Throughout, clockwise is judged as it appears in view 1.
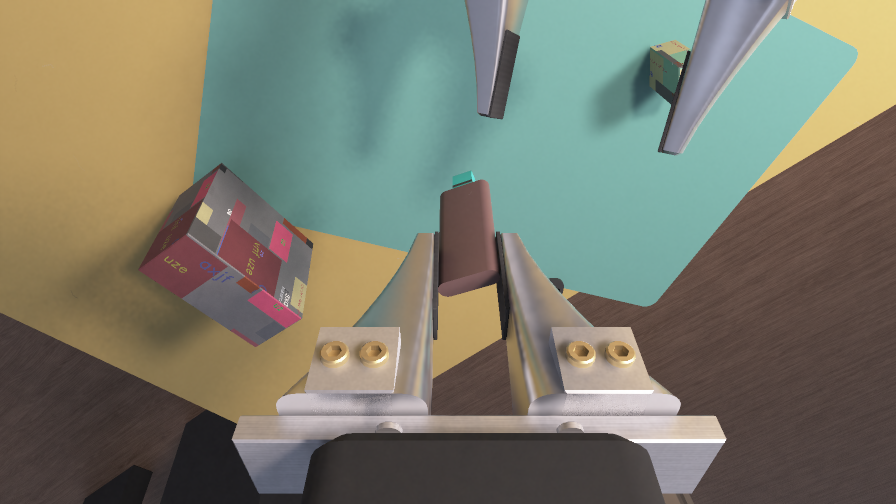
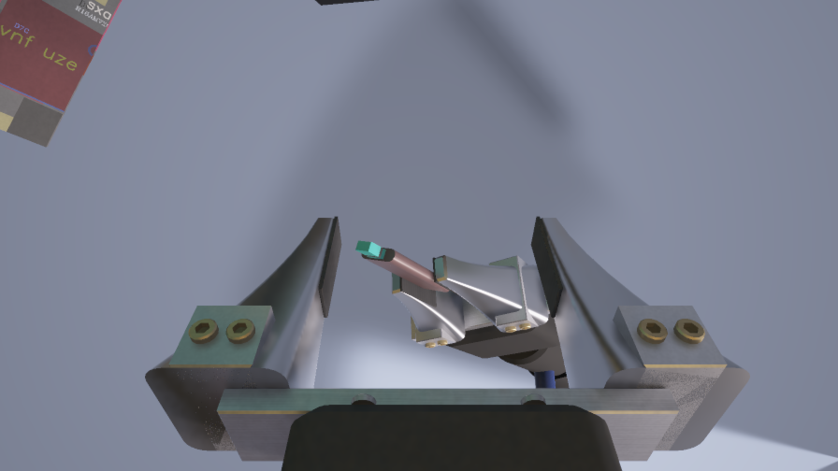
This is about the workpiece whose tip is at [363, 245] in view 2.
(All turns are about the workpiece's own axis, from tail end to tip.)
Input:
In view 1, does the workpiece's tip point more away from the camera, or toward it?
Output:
Away
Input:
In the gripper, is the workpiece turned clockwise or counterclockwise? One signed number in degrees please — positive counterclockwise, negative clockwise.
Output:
22
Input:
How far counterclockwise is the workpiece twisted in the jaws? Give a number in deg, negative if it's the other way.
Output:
22
